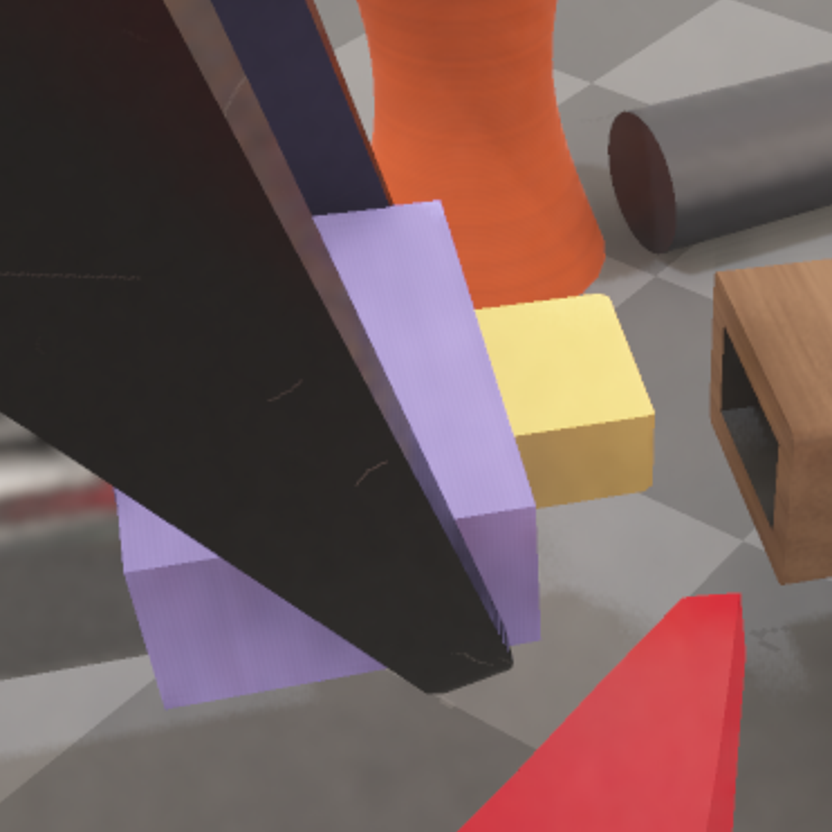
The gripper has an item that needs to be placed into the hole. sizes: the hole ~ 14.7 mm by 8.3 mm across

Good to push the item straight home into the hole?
Not yet. Roll the item 4° counterclockwise, as seen from its back end. Move the item 3.8 mm down in the image and 3.3 mm farther from the camera. Then guide it straight in.

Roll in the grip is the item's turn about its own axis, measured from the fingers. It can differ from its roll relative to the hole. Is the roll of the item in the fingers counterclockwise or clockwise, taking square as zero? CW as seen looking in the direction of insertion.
Counterclockwise

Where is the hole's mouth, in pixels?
x=747, y=426

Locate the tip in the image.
x=630, y=389

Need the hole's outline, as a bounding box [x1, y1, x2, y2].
[720, 324, 778, 532]

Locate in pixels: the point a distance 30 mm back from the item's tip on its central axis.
x=194, y=454

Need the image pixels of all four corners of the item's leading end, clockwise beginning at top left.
x=609, y=297, x=654, y=413, x=652, y=484, x=608, y=368

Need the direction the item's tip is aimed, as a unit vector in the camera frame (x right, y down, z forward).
[0.95, -0.18, 0.26]

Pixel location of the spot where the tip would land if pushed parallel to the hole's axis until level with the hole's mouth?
x=751, y=373
